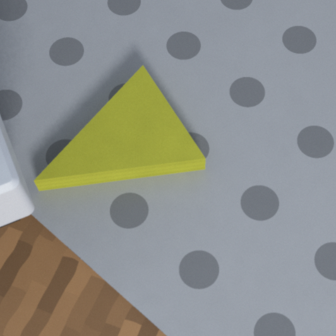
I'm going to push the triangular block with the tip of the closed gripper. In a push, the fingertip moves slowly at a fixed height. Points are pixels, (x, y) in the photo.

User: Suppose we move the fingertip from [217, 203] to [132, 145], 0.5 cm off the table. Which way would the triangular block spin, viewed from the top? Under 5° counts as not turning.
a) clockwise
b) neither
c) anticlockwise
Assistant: c
